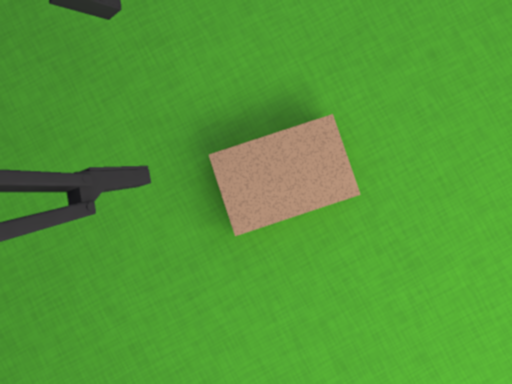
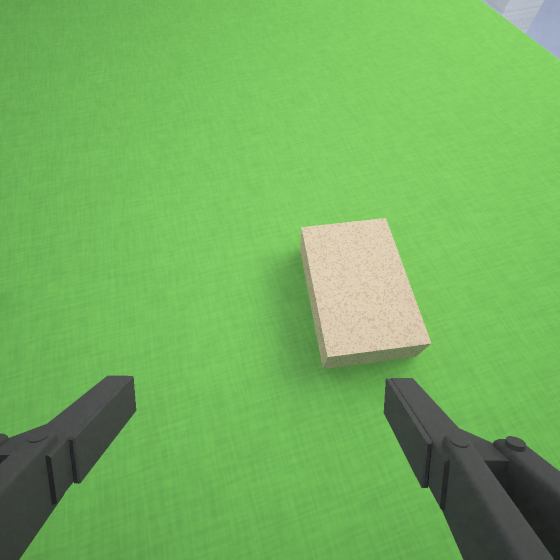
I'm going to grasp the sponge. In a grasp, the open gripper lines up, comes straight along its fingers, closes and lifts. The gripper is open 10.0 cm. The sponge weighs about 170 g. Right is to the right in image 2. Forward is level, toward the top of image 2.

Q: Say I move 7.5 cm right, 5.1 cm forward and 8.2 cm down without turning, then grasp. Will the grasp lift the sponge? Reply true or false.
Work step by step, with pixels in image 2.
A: Open fingertips: (305, 339) and (451, 340)
Their height above the table: 1.9 cm
Way in: clear.
The fingers overlap it by 1.7 cm from their tips.
Width at the pads: 7.0 cm
Once gripped, the pads press on it about 5° from head-on.
Weight: about 170 g
Center of mass: (356, 289)
The pads can hold that.
Answer: true

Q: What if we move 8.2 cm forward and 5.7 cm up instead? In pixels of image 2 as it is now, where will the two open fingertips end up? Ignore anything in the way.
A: (123, 137) and (390, 136)

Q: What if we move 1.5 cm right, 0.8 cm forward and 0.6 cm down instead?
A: (180, 377) and (414, 379)

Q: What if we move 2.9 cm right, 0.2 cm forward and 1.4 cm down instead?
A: (213, 393) and (441, 395)

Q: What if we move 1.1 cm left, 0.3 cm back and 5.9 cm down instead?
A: (155, 420) and (337, 422)

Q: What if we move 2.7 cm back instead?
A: (119, 469) and (395, 472)

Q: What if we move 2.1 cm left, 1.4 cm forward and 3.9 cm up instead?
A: (36, 323) and (344, 325)

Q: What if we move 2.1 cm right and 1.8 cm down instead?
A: (197, 400) and (422, 403)

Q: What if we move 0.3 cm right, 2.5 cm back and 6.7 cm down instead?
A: (179, 465) and (365, 468)
